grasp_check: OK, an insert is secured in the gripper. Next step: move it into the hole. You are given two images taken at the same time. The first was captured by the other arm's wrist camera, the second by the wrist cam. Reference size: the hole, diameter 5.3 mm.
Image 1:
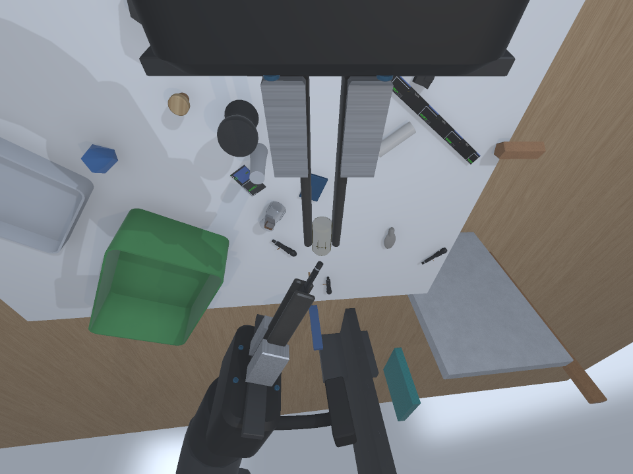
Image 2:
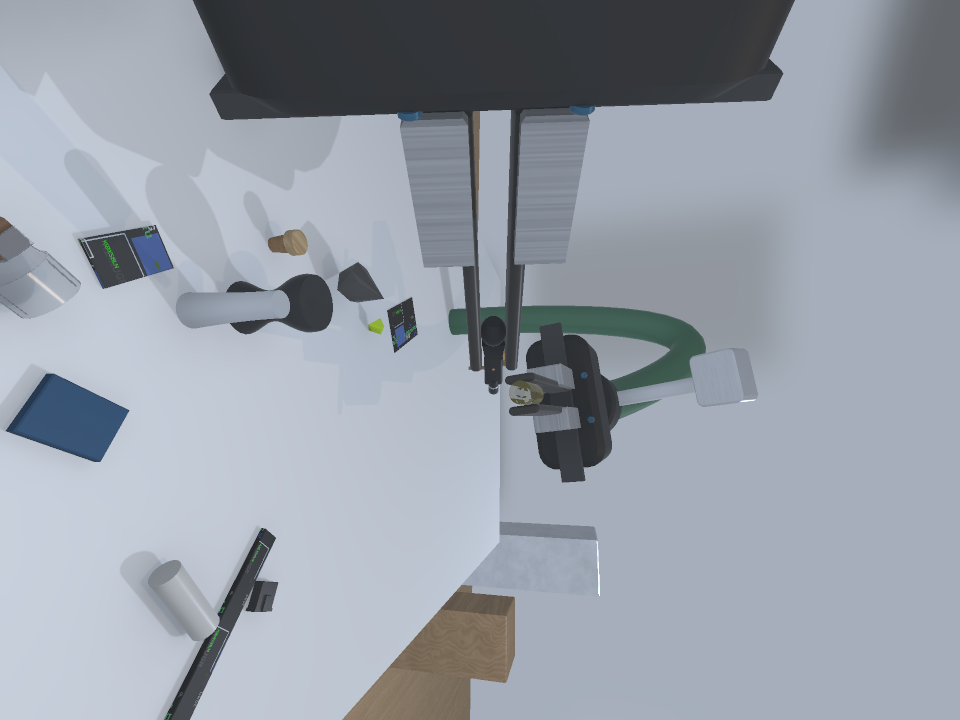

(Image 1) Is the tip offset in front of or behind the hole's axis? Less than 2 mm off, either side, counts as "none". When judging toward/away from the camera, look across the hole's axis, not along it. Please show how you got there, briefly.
Image 1: tip at (320, 262), hole at (321, 248)
Image 2: tip at (493, 390), hole at (519, 392)
Let g be the gap along the axis, d the offset away from image 1's camera, and s the offset to the right in image 1
s ≈ -0.3 mm
In image 1 it looks 11.0 mm out along the axis: 0.57 g - 0.82 d = 11.0
In image 2 it looks 12.4 mm out along the axis: 0.3 g + 0.9 d - 0.32 s = 12.4
Solving: g = 26.3 mm, d = 4.9 mm
Answer: behind

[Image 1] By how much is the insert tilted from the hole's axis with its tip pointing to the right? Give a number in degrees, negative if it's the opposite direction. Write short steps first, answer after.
Tip at (320, 262)
30 mm back along its center line: (304, 290)
If it were straight, that would be at (320, 281)
The difference has a component of 15.5 px to the left
At about 1.22 px/mm, that's 15.5 / 1.22 = 12.7 mm
Its rear end leans asin(12.7 / 30) = 25° that way, so its tip points to the right
Answer: 25

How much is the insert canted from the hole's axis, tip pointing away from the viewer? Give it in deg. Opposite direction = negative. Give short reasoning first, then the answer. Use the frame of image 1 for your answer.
Tip at (320, 262)
30 mm back along its center line: (304, 290)
If it were straight, that would be at (320, 281)
The difference has a component of 12.8 px toward the viewer
At about 1.11 px/mm, that's 12.8 / 1.11 = 11.5 mm
Its rear end leans asin(11.5 / 30) = 23° that way, so its tip points away from the viewer
Answer: 23

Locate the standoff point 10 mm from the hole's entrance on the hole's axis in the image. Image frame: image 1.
(321, 256)

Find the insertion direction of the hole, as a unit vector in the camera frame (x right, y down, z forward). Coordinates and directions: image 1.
[0.00, -0.60, -0.80]

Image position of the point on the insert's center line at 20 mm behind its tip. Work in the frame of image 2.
(493, 366)

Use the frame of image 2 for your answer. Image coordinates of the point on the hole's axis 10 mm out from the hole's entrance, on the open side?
(513, 391)

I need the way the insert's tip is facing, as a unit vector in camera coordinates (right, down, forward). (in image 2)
[0.03, 0.59, 0.81]

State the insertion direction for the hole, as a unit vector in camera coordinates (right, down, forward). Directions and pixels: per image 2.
[0.39, 0.12, 0.91]

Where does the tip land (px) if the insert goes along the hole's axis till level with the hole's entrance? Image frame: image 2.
(511, 393)

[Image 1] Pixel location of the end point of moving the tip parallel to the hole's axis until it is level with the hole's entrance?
(321, 242)
